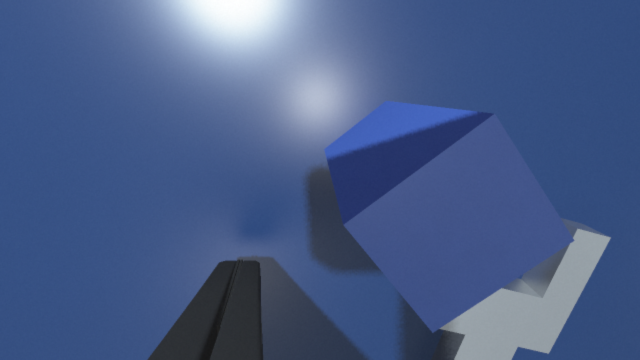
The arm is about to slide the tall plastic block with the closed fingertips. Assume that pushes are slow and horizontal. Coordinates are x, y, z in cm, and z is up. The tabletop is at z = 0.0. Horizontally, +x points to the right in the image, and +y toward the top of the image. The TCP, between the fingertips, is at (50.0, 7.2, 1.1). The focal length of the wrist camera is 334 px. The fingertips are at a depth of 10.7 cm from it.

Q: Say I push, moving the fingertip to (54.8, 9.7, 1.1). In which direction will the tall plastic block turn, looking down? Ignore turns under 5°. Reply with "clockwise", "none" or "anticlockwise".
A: anticlockwise
